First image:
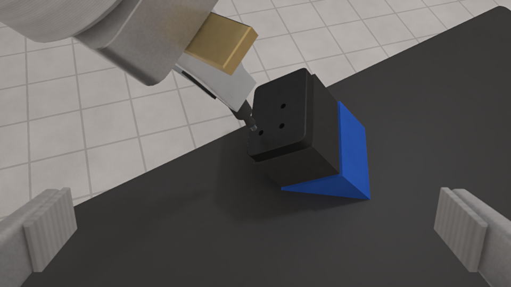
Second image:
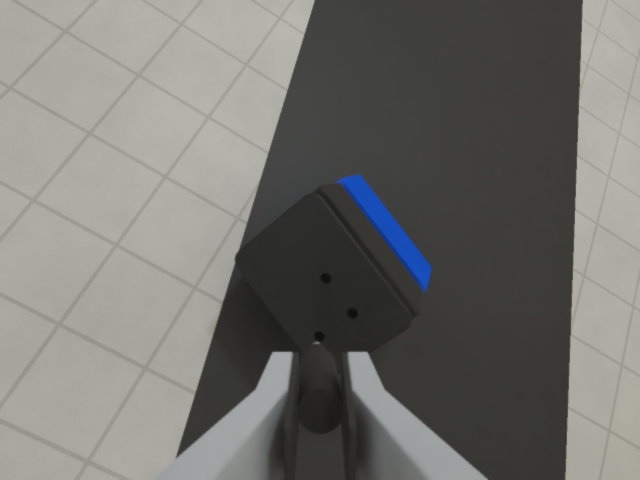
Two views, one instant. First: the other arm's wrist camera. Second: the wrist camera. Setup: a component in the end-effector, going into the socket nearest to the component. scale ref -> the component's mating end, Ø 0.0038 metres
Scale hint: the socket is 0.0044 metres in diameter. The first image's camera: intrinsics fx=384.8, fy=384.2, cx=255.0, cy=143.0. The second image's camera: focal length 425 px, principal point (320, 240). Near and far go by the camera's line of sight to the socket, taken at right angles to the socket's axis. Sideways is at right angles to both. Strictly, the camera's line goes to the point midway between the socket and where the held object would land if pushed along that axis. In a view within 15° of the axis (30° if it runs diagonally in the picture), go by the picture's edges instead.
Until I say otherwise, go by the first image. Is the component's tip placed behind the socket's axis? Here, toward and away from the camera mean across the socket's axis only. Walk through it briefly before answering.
The first image: leading end at (254, 128), socket at (260, 132)
The second image: leading end at (316, 346), socket at (319, 336)
Let g be the gap along the axis, d the offset away from the first image's camera, and s the offset downward in the first image
s ≈ 0.9 mm
In the first image it looks 5.2 mm out along the axis: 0.77 g + 0.64 d = 5.2
In the second image it looks 1.4 mm across the axis (right is positive): -0.92 d + 0.38 s = 1.4
Solving: g = 7.7 mm, d = -1.1 mm
So: No

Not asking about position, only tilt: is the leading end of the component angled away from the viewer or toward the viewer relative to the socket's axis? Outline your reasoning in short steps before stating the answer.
Leading end at (254, 128)
20 mm back along its center line: (243, 112)
If it were straight, that would be at (236, 112)
The difference has a component of 4.5 px toward the viewer
At about 0.91 px/mm, that's 4.5 / 0.91 = 4.9 mm
Its back end leans asin(4.9 / 20) = 14° that way, so its leading end points away from the viewer
So: Away

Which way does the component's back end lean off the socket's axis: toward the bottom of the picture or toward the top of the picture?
Up

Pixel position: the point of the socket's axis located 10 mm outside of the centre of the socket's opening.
(252, 125)

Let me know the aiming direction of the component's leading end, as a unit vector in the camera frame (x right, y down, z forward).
[0.34, 0.48, 0.81]

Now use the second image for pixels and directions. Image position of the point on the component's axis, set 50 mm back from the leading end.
(320, 402)

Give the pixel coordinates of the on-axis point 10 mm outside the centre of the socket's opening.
(312, 346)

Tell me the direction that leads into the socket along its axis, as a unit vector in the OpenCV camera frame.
[0.25, -0.15, 0.96]

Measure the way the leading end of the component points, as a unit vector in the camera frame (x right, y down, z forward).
[-0.02, -0.05, 1.00]

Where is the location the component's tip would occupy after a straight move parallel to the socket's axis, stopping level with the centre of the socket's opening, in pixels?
(321, 339)

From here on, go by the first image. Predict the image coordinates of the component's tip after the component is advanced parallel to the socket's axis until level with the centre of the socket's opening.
(260, 134)

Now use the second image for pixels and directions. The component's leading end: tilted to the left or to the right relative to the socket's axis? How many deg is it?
Left, 16°

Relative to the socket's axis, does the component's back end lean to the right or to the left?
Right

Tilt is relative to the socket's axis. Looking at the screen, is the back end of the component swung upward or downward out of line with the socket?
upward

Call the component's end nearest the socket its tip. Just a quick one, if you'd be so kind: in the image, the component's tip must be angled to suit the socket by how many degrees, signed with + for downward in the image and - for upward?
-6°
